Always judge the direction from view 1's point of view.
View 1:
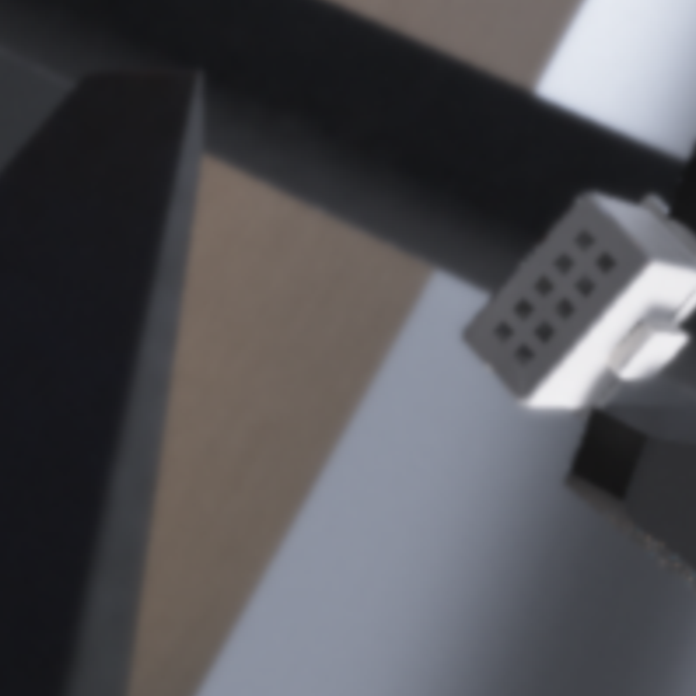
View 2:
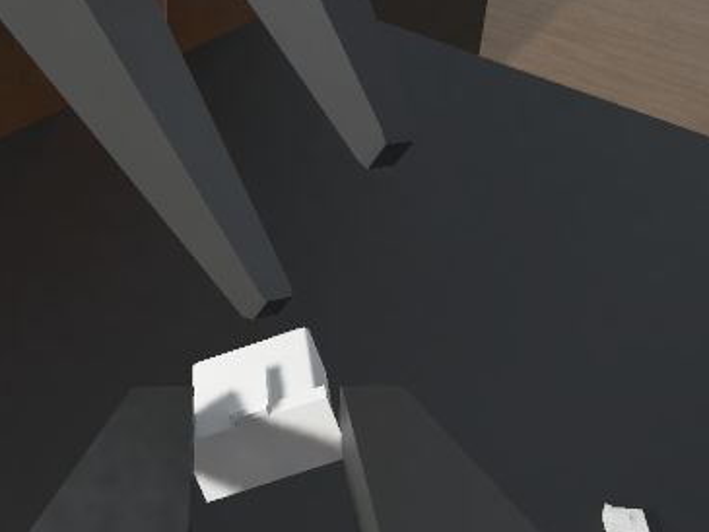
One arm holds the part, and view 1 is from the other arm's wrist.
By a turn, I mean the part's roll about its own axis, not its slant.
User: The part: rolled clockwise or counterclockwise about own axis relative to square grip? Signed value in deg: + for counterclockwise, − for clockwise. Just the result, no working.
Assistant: -20.8
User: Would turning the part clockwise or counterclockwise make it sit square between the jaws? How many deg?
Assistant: counterclockwise, 20.8 degrees
